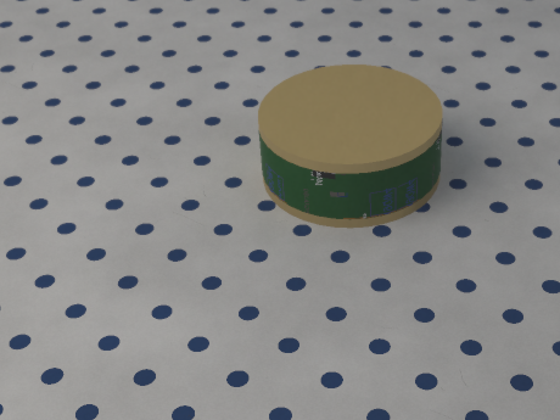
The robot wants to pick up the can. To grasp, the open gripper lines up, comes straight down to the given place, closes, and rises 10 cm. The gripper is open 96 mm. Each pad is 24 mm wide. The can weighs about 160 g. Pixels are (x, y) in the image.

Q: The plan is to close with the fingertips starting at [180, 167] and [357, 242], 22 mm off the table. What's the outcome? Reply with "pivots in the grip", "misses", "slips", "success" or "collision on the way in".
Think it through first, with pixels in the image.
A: Way in: clear.
Between the pads: nothing. They close 9 mm to the side of it.
Answer: misses
